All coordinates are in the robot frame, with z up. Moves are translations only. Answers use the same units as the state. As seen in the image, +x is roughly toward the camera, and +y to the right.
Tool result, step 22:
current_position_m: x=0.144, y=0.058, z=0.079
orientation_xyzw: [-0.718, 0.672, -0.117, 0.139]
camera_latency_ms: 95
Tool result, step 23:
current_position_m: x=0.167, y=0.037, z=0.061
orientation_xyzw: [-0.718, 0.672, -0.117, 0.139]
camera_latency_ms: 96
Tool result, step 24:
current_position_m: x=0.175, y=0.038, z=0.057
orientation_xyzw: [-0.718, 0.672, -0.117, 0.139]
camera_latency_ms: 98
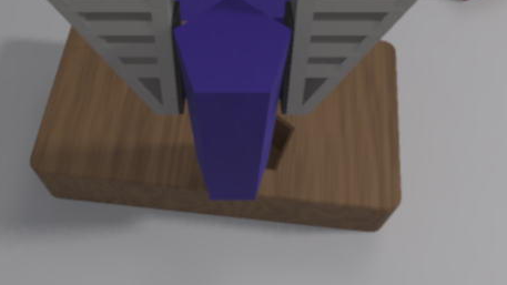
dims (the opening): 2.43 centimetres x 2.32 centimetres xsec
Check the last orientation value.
[-0.718, 0.672, -0.117, 0.139]

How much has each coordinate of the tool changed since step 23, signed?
x=0.008, y=0.001, z=-0.004

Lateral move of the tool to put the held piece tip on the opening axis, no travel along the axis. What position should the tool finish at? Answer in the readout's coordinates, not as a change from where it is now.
x=0.161, y=0.043, z=0.057
